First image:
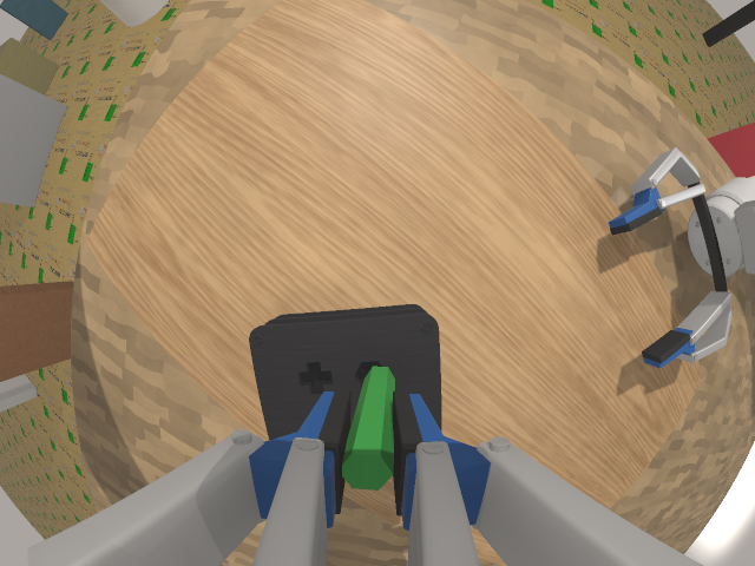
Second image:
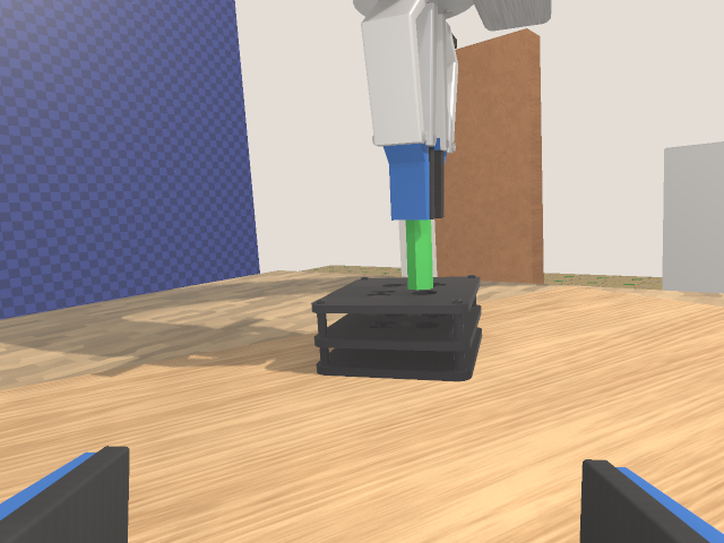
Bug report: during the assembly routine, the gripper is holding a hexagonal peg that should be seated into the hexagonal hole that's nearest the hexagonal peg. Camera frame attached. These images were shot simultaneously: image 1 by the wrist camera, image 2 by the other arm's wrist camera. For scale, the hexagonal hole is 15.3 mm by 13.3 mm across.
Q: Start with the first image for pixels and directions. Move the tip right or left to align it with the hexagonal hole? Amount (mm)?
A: left, 4.2 mm

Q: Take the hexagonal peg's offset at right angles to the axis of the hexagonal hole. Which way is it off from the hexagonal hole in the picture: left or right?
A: Right

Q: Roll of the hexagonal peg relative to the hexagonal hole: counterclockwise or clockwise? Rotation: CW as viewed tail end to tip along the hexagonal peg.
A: clockwise

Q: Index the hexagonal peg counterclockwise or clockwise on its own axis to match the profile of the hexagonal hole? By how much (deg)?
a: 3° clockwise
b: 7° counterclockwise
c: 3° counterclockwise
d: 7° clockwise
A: b

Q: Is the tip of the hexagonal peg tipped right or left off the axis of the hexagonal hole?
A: right

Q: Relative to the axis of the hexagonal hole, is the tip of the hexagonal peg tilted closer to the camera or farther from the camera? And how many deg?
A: 0°

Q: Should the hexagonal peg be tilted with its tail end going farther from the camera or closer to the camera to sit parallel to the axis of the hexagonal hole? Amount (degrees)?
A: 0°
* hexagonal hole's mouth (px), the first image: (370, 375)
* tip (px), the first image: (380, 378)
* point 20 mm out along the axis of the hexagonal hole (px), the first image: (370, 392)
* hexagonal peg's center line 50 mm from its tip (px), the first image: (371, 437)
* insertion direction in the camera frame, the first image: [0.00, -0.05, 1.00]
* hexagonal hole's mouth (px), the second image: (424, 292)
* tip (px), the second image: (420, 288)
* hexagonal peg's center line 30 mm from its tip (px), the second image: (418, 232)
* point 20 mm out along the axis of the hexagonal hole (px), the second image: (422, 256)
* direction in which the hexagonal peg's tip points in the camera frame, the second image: [0.04, 1.00, 0.06]
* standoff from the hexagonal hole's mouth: 3.1 mm
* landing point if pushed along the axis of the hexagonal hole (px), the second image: (420, 294)
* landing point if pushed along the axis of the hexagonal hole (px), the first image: (379, 376)

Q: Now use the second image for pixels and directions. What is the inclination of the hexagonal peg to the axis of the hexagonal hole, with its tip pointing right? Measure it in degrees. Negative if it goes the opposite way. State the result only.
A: -1
